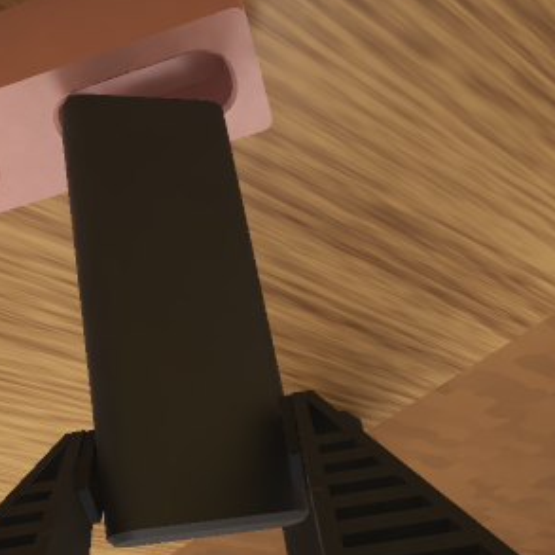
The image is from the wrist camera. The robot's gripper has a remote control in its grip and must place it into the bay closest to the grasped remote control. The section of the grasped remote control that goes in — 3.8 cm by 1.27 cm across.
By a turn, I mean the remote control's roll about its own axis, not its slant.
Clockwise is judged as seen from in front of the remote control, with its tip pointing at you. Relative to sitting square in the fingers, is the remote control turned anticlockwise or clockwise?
anticlockwise
